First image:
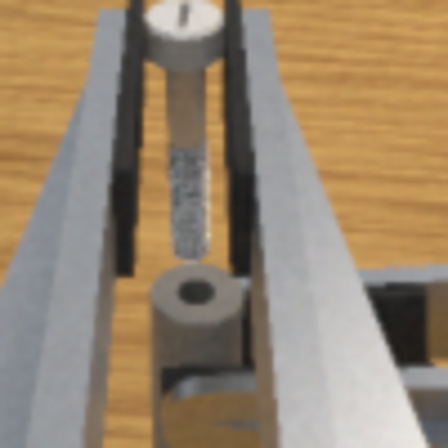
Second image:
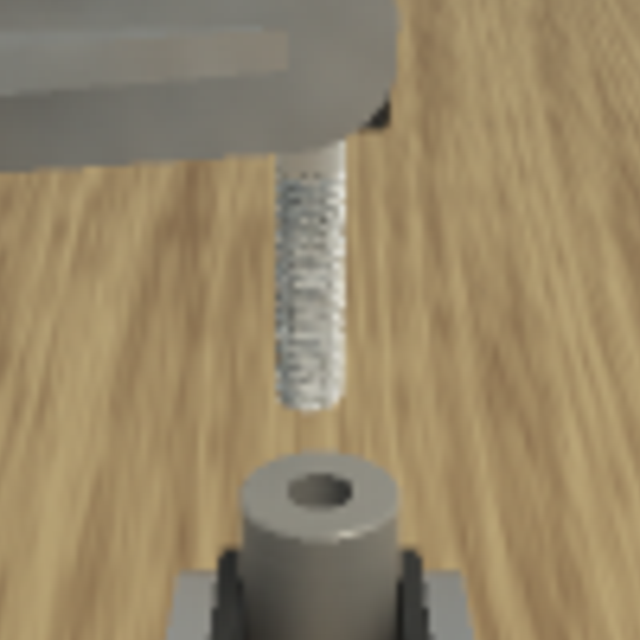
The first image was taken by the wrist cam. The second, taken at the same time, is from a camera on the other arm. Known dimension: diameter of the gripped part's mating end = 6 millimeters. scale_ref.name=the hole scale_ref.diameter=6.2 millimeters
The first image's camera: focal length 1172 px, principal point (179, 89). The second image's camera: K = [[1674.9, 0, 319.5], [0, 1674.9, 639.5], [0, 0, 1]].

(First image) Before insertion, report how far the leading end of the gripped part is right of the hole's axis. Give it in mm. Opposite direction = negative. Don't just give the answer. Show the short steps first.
Tip at (190, 250), hole at (196, 292)
Gap along the axis ≈ 9.4 mm
Pushed straight in, it lands at (190, 296)
Its miss has a component of 6.3 px left
Scale that way ≈ 6.24 px/mm
Offset = 6.3 / 6.24 = 1.0 mm
Answer: -1.0
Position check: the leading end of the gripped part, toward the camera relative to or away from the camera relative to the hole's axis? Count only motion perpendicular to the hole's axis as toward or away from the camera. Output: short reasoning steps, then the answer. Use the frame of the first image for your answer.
The first image: tip at (190, 250), hole at (196, 292)
The second image: tip at (308, 397), hole at (320, 491)
Let g be the gap along the axis, d the offset away from the first image's camera, and s the offset to the right in the first image
s ≈ -1.0 mm
In the first image it looks 6.4 mm out along the axis: 0.75 g + 0.67 d = 6.4
In the second image it looks -1.0 mm across the axis (right is positive): 1.0 d + 0.08 s = -1.0
Solving: g = 9.4 mm, d = -0.9 mm
Answer: toward
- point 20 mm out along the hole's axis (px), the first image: (198, 192)
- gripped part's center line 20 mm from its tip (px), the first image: (187, 143)
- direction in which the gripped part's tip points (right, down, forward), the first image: [0.03, 0.85, 0.52]
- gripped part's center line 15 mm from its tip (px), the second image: (309, 238)
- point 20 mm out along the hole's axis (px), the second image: (320, 293)
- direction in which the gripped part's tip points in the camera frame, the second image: [-0.01, 0.82, 0.58]
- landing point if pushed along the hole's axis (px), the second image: (309, 486)
